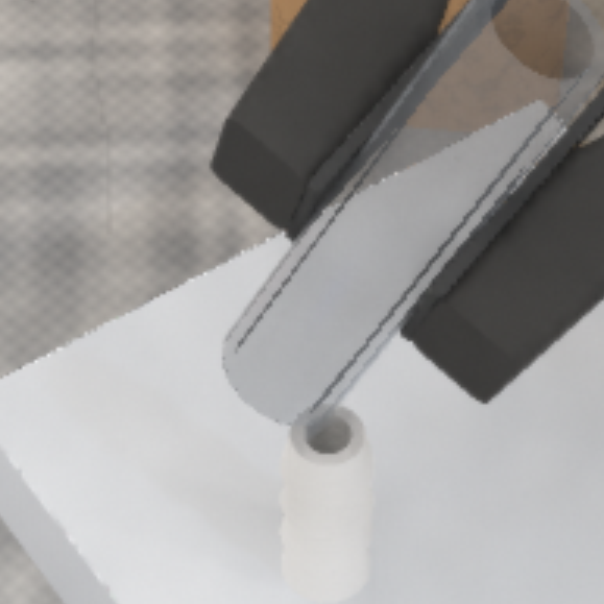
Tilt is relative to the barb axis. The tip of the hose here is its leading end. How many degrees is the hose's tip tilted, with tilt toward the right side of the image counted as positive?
-25°
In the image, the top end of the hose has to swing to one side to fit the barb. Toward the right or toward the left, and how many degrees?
Toward the left, 25°
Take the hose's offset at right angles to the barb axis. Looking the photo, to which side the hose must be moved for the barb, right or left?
Right
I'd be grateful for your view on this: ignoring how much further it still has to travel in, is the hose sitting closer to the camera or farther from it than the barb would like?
farther
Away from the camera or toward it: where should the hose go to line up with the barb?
Toward it
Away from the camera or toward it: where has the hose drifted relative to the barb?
Away from it
